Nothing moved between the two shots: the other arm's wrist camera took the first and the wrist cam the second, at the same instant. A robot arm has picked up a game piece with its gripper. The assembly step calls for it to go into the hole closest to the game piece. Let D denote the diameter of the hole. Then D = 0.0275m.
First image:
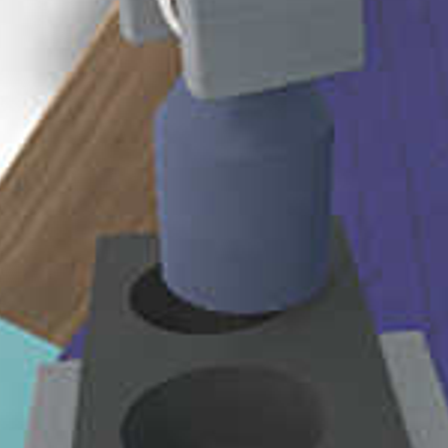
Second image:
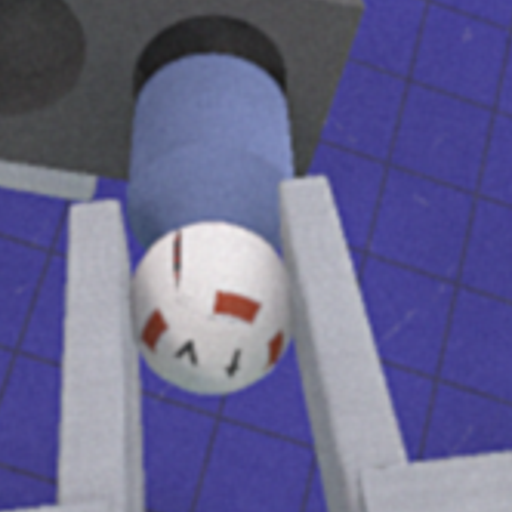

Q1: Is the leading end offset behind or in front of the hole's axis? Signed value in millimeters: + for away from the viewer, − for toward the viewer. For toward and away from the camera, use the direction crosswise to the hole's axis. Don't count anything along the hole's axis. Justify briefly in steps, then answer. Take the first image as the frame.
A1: The first image: leading end at (245, 269), hole at (213, 289)
The second image: leading end at (211, 117), hole at (209, 83)
Let g be the gap along the axis, d the offset away from the first image's camera, and s the offset to the right in the first image
s ≈ 5.5 mm
In the first image it looks 2.7 mm out along the axis: 0.87 g + 0.5 d - 0.01 s = 2.7
In the second image it looks -0.5 mm across the axis (right is positive): 0.95 d - 0.33 s = -0.5
Solving: g = 2.4 mm, d = 1.4 mm
Answer: 1.4

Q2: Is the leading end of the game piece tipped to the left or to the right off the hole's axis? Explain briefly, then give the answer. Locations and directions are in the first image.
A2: Leading end at (245, 269)
20 mm back along its center line: (244, 157)
If it were straight, that would be at (237, 155)
The difference has a component of 6.3 px to the right
At about 6.58 px/mm, that's 6.3 / 6.58 = 1.0 mm
Its rear end leans asin(1.0 / 20) = 3° that way, so its leading end points to the left
Answer: Left

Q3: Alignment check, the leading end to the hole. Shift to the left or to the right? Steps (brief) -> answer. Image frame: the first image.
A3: Leading end at (245, 269), hole at (213, 289)
Gap along the axis ≈ 2.3 mm
Pushed straight in, it lands at (246, 282)
Its miss has a component of 33.9 px to the right
Scale that way ≈ 6.17 px/mm
Offset = 33.9 / 6.17 = 5.5 mm
Answer: Left
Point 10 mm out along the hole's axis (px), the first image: (208, 234)
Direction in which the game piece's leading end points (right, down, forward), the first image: [0.02, 0.84, 0.54]
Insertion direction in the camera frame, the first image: [0.07, 0.86, 0.51]
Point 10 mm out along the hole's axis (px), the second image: (213, 114)
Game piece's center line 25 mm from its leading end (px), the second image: (211, 206)
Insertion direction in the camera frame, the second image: [-0.05, -0.55, 0.83]
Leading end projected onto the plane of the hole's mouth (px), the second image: (210, 110)

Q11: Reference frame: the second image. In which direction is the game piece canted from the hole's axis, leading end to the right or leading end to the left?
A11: Right

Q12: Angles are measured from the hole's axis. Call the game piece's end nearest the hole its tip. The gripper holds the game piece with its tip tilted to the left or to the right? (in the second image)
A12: The tip is tilted to the right.

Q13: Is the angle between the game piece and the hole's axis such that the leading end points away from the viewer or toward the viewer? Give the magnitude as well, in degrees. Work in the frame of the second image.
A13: Toward, 2°

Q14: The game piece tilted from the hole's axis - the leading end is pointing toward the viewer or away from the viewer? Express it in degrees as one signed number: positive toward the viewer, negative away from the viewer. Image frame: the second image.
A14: 2
